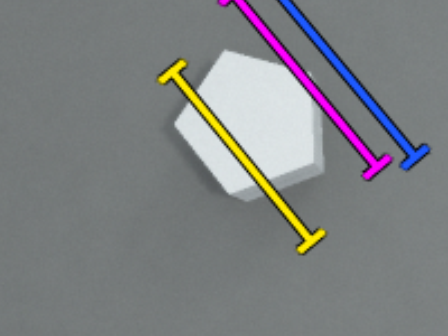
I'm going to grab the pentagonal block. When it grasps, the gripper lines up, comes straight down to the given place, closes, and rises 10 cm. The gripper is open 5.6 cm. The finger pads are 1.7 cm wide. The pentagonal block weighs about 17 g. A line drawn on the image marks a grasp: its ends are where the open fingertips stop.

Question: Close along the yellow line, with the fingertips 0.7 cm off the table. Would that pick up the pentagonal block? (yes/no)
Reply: yes
